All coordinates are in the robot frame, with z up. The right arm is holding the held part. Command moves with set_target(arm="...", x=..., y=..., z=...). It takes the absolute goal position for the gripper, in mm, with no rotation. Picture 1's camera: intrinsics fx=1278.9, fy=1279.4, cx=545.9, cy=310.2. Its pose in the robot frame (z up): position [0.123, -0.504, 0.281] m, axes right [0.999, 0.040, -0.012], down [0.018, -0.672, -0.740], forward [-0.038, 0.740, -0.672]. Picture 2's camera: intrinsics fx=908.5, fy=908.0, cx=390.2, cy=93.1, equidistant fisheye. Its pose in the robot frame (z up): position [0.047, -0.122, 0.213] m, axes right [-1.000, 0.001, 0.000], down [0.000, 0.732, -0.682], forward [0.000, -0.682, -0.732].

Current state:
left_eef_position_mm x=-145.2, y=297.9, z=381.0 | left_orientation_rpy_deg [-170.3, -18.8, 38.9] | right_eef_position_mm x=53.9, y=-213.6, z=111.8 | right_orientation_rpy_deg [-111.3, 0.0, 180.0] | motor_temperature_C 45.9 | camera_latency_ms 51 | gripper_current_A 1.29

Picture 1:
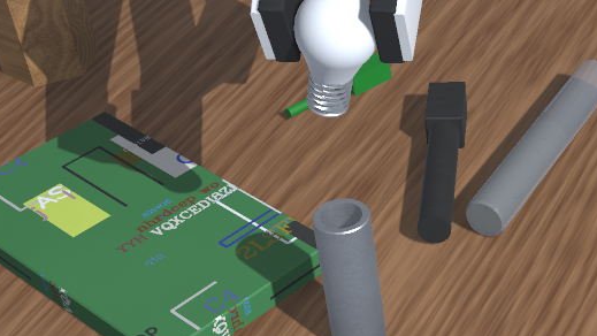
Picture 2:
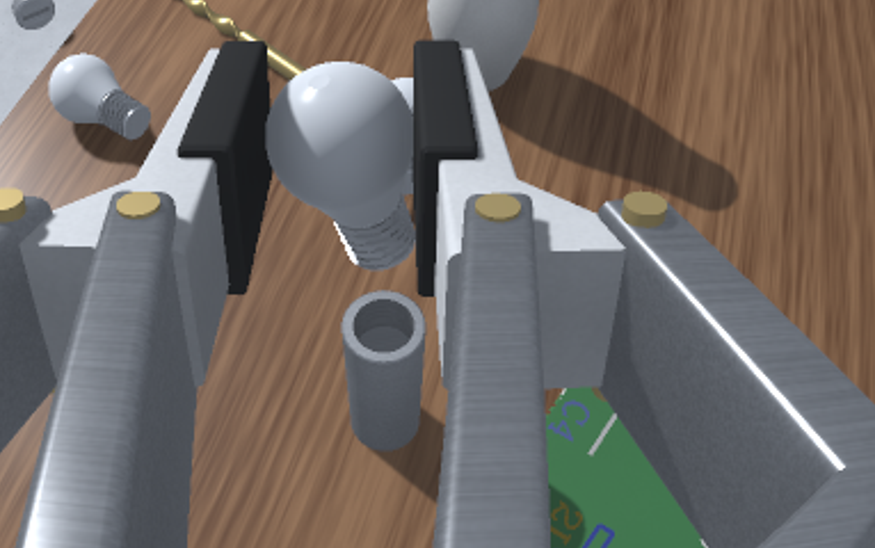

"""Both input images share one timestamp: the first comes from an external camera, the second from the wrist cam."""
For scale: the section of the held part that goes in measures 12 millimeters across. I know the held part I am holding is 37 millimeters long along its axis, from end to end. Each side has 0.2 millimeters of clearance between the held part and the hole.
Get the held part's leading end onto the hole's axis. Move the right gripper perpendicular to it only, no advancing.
set_target(arm="right", x=53.9, y=-217.5, z=111.8)

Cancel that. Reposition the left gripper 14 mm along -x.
set_target(arm="left", x=-159.2, y=297.9, z=381.0)
